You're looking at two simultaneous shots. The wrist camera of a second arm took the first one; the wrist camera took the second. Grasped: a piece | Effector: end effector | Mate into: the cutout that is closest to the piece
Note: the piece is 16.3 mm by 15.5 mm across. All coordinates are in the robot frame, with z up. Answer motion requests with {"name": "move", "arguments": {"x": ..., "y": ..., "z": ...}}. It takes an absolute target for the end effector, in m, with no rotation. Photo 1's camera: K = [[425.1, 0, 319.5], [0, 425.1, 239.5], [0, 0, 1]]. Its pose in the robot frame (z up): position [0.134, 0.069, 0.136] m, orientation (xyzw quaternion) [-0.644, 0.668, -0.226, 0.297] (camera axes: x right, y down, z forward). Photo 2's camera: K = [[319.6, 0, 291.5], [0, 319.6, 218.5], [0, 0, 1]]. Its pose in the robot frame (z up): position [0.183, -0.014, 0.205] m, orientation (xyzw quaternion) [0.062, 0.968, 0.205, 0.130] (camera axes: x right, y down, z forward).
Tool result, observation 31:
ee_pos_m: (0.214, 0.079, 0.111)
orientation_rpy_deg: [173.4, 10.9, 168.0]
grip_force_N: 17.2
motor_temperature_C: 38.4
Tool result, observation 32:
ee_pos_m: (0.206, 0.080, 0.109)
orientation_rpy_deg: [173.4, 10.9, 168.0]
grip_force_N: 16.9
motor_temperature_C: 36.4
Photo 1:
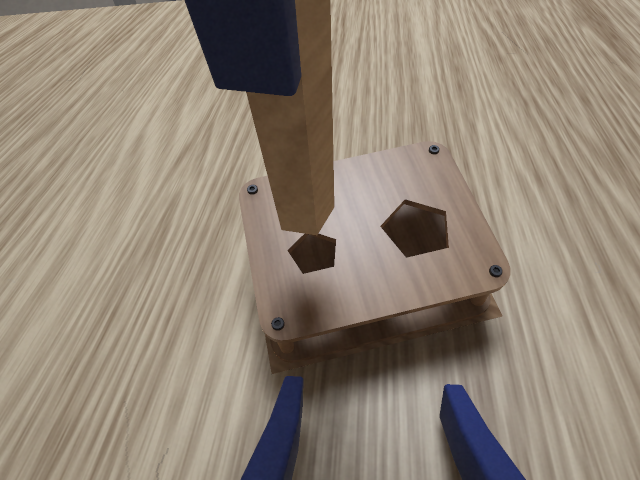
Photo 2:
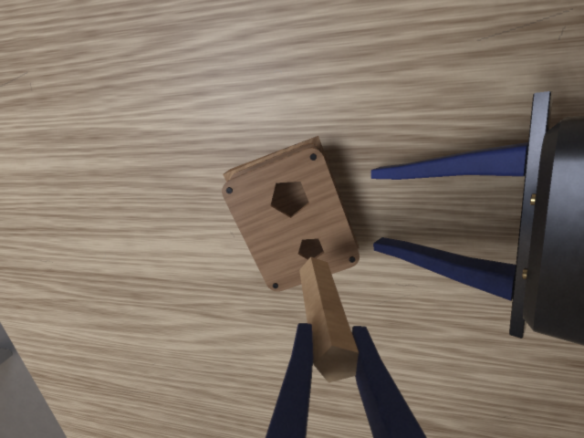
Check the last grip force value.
16.9 N
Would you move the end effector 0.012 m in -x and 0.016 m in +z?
{"name": "move", "arguments": {"x": 0.194, "y": 0.080, "z": 0.125}}
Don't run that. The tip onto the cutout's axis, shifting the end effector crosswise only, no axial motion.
{"name": "move", "arguments": {"x": 0.207, "y": 0.079, "z": 0.109}}
